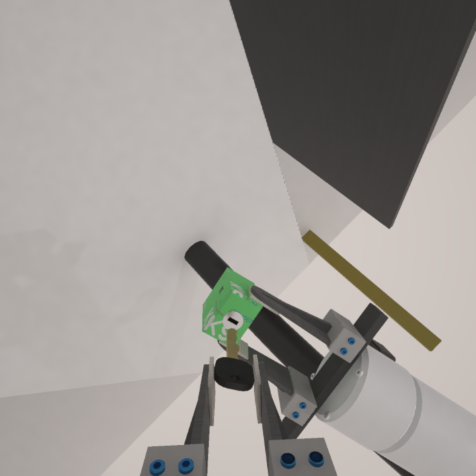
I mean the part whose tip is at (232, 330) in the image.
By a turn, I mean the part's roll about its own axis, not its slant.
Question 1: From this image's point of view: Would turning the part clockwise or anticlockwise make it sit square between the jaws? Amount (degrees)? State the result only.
anticlockwise, 16°
